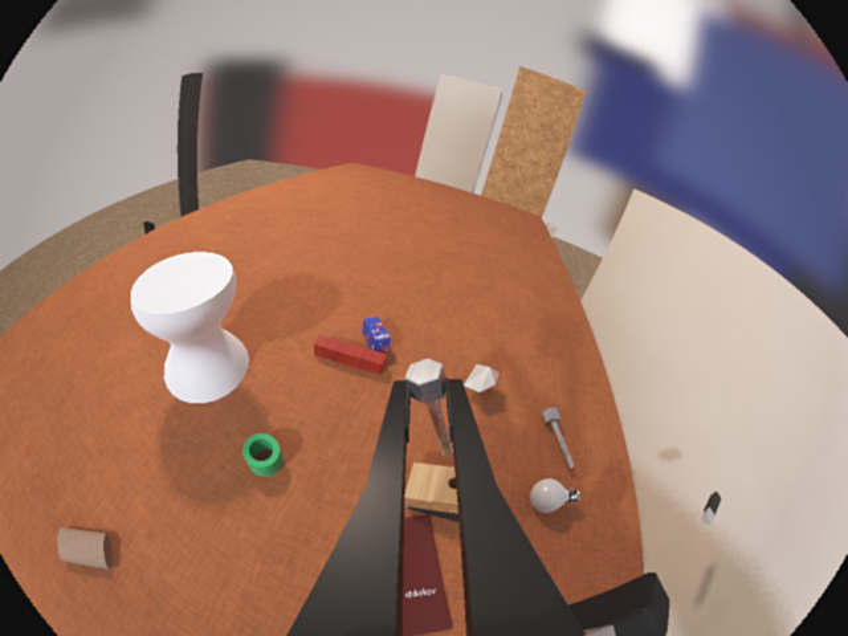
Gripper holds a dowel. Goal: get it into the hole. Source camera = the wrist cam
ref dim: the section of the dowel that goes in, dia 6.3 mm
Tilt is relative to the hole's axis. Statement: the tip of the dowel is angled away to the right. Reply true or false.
true
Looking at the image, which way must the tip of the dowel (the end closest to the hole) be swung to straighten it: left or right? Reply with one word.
left
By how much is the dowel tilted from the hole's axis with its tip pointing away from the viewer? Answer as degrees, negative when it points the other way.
-3
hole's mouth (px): [454, 483]
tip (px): [448, 455]
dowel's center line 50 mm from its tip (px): [430, 393]
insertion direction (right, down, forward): [0.12, 0.84, 0.53]
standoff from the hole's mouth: 37.2 mm
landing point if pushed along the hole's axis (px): [451, 483]
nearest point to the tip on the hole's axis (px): [451, 454]
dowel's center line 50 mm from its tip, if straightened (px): [440, 395]
